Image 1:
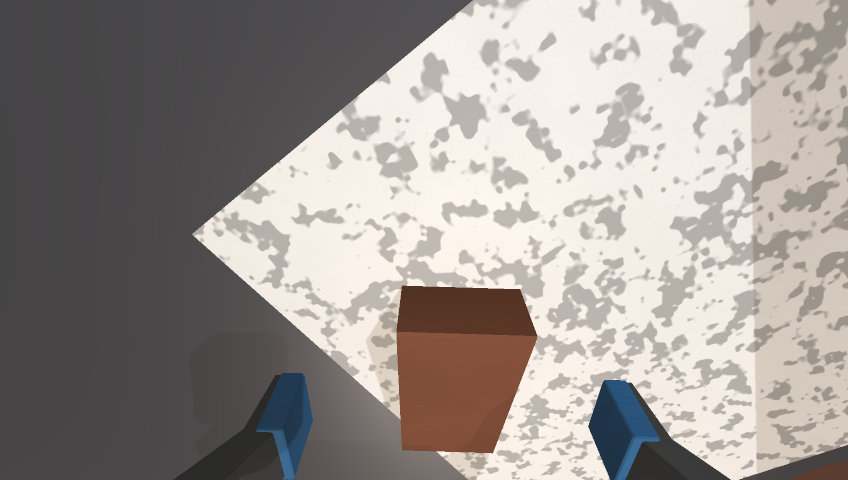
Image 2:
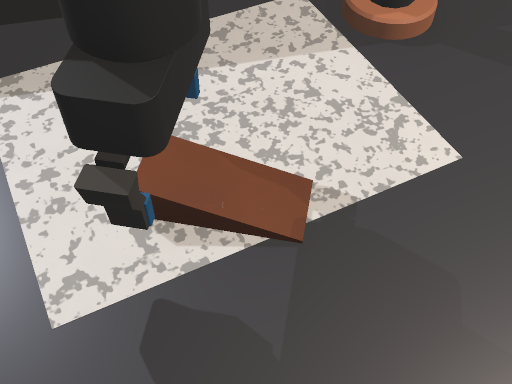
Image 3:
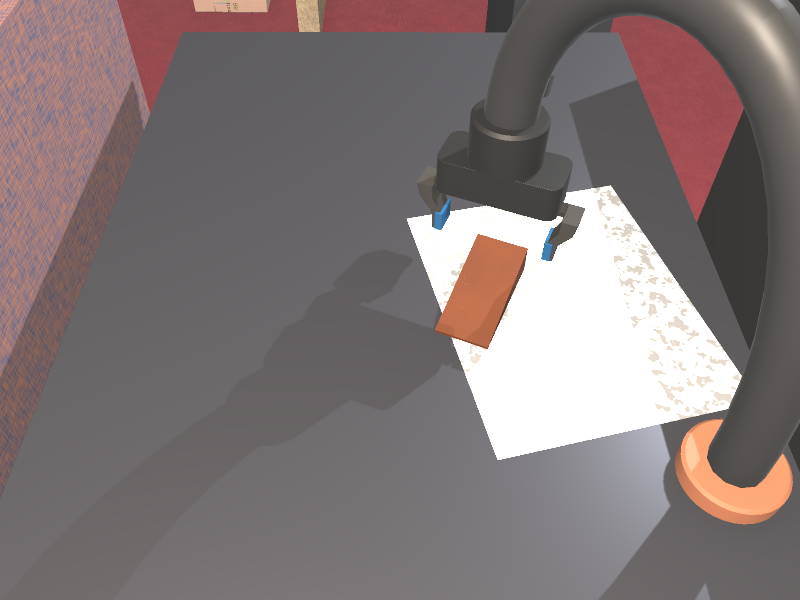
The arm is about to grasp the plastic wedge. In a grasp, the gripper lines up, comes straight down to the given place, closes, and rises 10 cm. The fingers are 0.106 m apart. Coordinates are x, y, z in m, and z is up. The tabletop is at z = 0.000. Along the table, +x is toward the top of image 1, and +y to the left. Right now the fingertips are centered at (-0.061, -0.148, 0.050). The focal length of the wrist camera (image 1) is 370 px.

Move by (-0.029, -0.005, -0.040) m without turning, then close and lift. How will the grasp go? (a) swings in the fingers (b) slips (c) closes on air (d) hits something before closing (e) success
e
